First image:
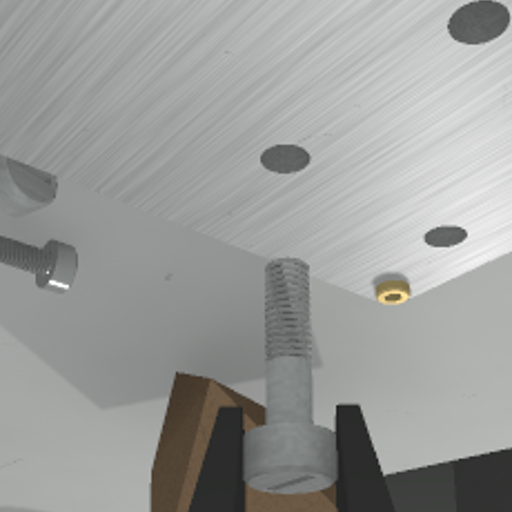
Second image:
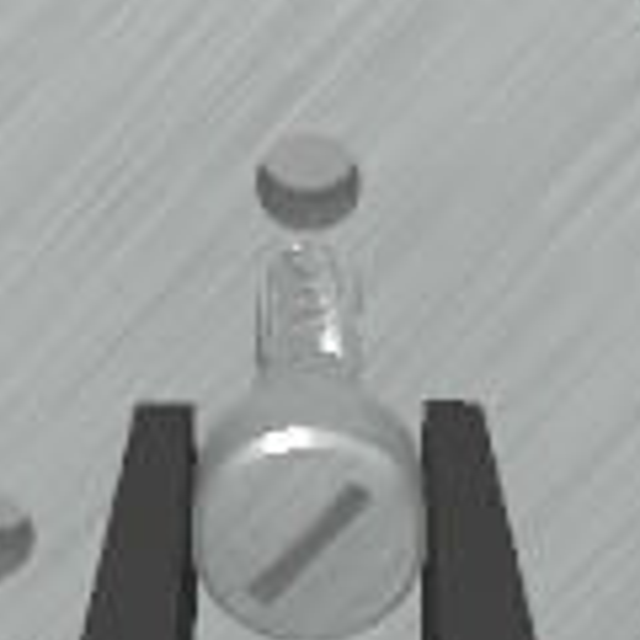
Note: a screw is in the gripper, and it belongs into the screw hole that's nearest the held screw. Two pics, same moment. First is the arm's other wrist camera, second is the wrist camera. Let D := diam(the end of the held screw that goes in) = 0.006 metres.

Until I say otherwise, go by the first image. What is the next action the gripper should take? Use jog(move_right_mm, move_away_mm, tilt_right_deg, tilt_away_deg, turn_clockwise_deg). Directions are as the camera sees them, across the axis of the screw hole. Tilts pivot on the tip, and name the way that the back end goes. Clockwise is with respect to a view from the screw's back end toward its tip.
jog(0.0, 0.0, 0, 0, 0)
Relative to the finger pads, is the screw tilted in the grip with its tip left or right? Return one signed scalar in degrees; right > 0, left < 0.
0
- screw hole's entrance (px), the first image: (285, 159)
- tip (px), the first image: (287, 267)
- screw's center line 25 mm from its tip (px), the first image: (290, 451)
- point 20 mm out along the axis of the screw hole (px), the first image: (287, 293)
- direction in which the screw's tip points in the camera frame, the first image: [-0.02, -0.95, 0.30]
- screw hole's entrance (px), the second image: (308, 183)
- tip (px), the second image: (308, 288)
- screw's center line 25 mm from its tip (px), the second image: (308, 502)
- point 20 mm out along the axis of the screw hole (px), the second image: (308, 315)
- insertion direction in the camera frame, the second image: [-0.01, -0.26, 0.97]
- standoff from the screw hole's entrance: 16.3 mm
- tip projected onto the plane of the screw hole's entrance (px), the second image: (308, 183)
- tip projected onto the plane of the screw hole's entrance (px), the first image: (285, 159)
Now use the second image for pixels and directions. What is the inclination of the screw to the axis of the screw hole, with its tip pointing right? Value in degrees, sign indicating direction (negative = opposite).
0
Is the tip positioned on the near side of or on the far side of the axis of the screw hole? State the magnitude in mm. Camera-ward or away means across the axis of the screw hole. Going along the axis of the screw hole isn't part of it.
0.0 mm
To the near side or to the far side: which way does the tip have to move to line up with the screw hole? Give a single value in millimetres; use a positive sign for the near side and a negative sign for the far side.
0.0
